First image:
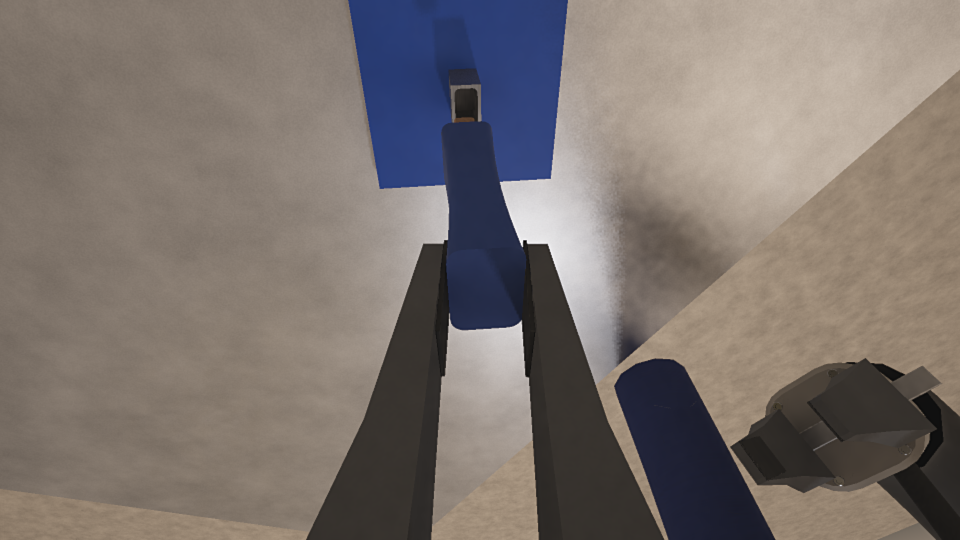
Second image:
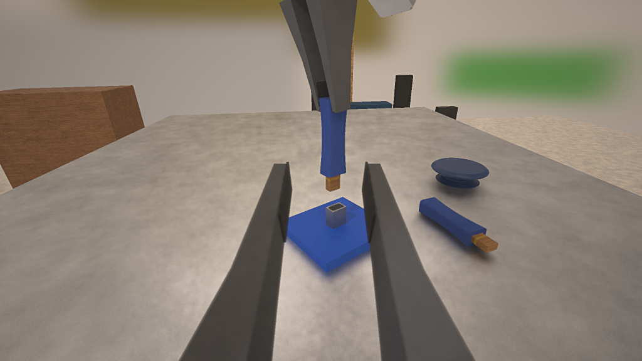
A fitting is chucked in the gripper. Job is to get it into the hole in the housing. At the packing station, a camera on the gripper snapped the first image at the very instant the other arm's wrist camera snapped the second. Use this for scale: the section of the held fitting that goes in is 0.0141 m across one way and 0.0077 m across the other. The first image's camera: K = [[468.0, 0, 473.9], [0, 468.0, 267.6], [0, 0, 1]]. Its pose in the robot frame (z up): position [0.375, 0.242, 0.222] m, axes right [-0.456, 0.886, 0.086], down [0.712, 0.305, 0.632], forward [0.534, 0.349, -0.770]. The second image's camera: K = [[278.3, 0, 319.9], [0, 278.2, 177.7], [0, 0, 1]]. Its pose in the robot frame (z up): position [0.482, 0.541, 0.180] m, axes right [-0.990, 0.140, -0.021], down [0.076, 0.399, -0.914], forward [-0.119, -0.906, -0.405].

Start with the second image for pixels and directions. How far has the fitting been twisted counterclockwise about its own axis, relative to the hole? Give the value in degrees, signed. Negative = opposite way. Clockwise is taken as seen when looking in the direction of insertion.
0.0

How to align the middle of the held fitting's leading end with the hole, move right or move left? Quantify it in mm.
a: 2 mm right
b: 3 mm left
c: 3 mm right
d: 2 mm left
c

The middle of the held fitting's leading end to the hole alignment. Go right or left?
Right

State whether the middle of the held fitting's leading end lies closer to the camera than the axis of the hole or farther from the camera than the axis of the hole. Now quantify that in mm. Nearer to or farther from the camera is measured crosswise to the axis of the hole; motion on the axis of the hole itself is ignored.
0 mm

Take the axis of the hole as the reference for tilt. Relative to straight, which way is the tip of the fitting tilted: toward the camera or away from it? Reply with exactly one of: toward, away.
toward

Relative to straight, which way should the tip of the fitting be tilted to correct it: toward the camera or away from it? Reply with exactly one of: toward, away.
away
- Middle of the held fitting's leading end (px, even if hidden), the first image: (464, 135)
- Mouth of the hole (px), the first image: (466, 108)
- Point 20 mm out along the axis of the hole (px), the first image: (470, 127)
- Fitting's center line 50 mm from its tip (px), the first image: (473, 200)
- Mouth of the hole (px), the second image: (336, 207)
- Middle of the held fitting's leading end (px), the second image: (332, 189)
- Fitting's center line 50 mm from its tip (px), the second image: (333, 142)
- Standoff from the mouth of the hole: 21 mm
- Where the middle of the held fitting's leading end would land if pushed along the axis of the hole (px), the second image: (332, 206)
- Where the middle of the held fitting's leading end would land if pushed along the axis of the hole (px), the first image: (461, 114)
